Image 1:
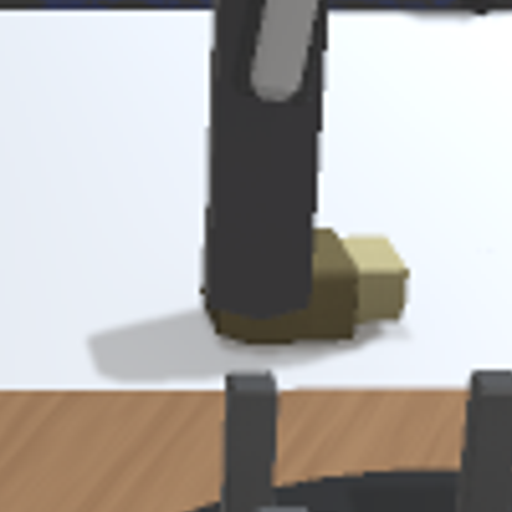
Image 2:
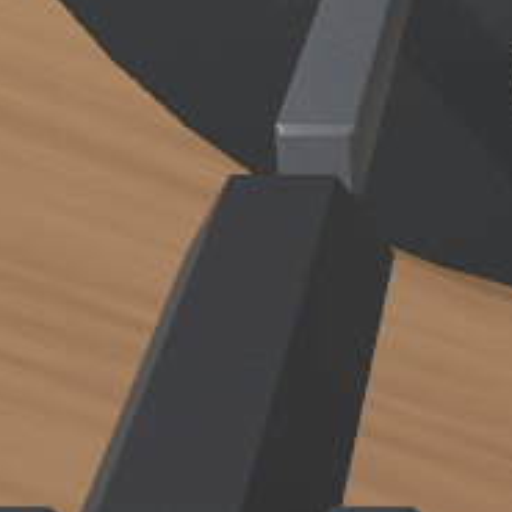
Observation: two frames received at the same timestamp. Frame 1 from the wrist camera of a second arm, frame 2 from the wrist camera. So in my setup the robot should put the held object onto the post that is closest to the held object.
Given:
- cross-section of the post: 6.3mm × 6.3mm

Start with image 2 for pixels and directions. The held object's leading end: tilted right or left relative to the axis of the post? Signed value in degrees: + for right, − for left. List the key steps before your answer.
Leading end at (291, 251)
20 mm back along its center line: (234, 433)
If it were straight, that would be at (234, 433)
The difference has a component of 0.0 px left
At about 16.83 px/mm, that's 0.0 / 16.83 = 0.0 mm
Its tail end leans asin(0.0 / 20) = 0° that way
Final answer: 0
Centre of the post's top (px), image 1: (252, 380)
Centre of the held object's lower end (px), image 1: (256, 296)
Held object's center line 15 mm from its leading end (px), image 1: (261, 186)
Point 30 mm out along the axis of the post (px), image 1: (262, 163)
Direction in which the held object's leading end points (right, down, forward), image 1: [-0.08, 0.86, 0.51]
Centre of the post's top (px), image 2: (317, 164)
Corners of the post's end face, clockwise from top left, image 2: (280, 134), (349, 134), (354, 194), (285, 194)
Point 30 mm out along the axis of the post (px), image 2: (241, 412)
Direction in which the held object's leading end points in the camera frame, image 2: [0.00, -0.42, 0.91]
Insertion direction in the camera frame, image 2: [0.00, -0.42, 0.91]
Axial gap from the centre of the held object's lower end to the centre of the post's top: 12.0 mm
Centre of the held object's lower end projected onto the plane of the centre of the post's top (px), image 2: (317, 164)
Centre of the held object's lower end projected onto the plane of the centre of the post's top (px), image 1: (252, 380)
